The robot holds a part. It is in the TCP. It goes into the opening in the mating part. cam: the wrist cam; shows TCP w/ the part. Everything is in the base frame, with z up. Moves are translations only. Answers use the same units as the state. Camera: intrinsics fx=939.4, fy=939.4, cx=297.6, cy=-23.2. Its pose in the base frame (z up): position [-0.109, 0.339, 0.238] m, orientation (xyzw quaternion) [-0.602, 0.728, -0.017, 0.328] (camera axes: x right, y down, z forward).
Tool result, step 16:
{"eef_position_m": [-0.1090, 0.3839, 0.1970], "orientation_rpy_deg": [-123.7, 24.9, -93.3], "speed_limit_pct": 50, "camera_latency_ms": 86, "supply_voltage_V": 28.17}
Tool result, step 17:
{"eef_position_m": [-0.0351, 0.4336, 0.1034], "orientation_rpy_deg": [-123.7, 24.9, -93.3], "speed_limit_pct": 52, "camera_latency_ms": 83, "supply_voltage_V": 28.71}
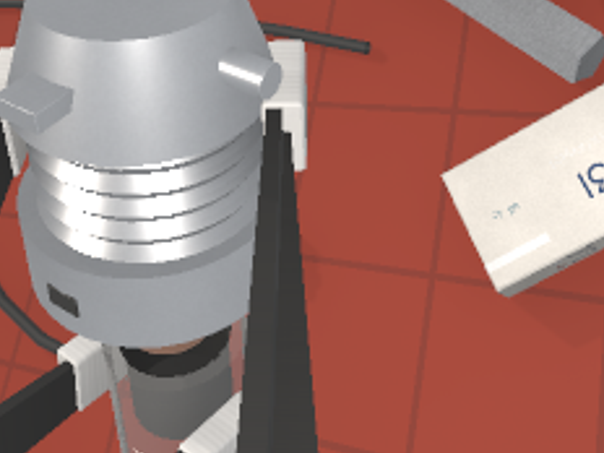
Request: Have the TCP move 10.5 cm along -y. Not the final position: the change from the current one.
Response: [0.0000, -0.1050, 0.0000]
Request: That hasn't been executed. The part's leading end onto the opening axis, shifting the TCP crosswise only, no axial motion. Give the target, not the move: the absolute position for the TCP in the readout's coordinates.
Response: [-0.0327, 0.4341, 0.1020]
